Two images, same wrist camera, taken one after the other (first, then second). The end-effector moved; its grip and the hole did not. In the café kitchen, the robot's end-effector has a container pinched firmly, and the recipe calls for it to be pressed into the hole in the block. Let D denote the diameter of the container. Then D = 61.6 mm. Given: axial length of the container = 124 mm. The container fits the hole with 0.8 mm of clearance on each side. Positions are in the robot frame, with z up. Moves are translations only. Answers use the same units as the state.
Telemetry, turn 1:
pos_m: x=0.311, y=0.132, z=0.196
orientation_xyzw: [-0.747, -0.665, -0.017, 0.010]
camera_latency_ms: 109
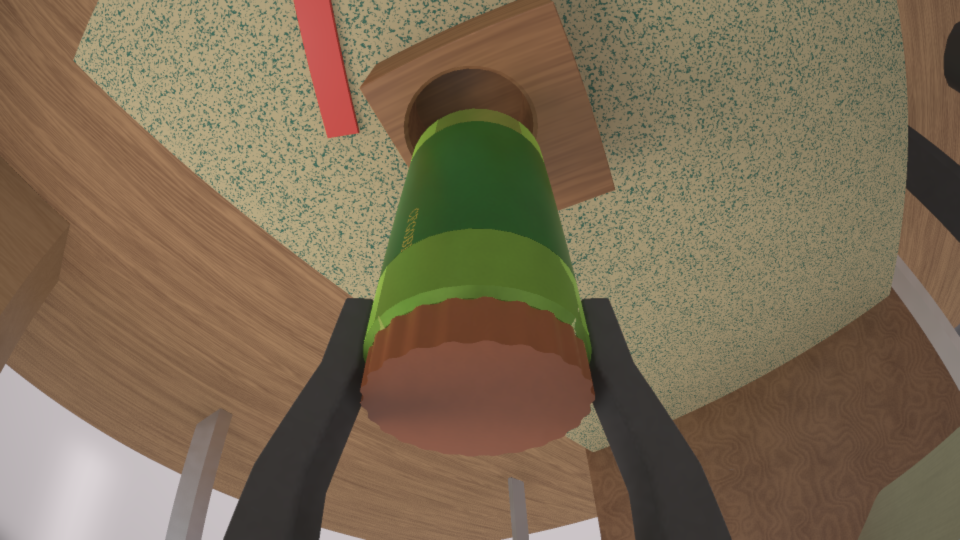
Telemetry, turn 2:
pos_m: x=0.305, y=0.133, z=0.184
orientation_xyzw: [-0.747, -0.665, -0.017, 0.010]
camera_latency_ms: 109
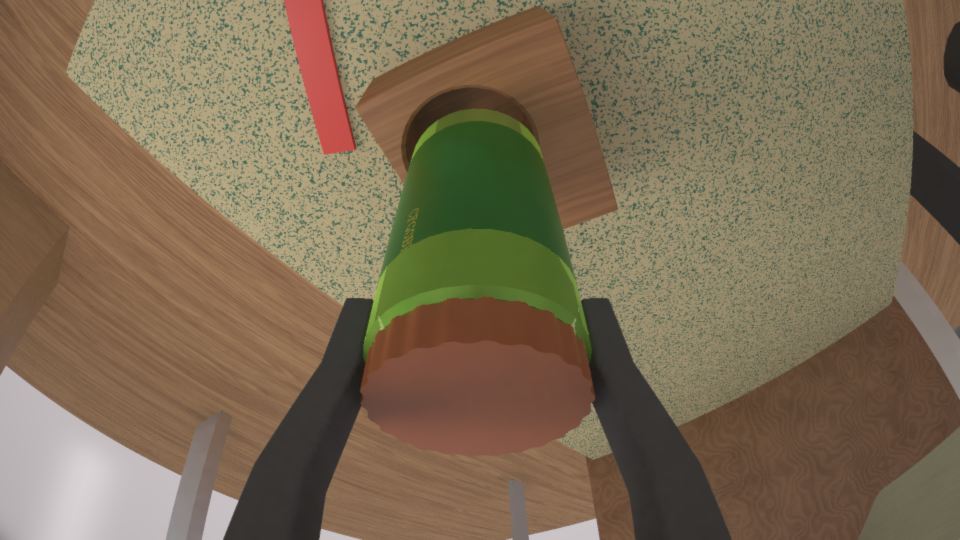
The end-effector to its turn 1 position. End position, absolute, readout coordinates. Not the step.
x=0.311, y=0.132, z=0.196
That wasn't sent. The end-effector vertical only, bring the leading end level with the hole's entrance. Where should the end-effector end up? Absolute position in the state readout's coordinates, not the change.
x=0.305, y=0.133, z=0.174
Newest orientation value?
[-0.747, -0.665, -0.017, 0.010]
